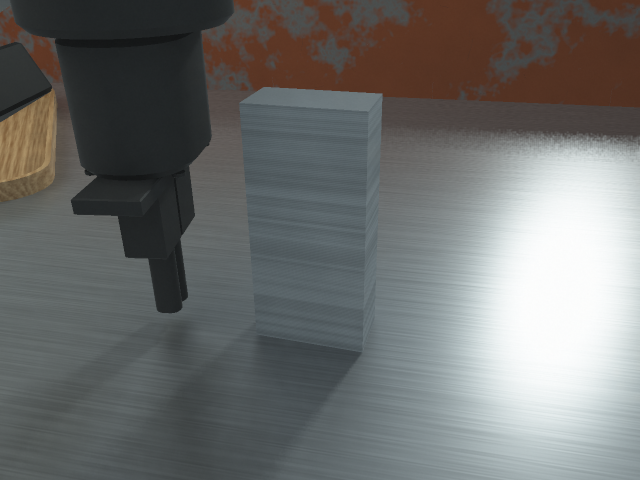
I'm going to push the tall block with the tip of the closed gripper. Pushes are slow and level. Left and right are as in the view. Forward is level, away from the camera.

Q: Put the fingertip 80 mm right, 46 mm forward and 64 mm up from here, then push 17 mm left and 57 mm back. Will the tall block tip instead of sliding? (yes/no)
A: yes
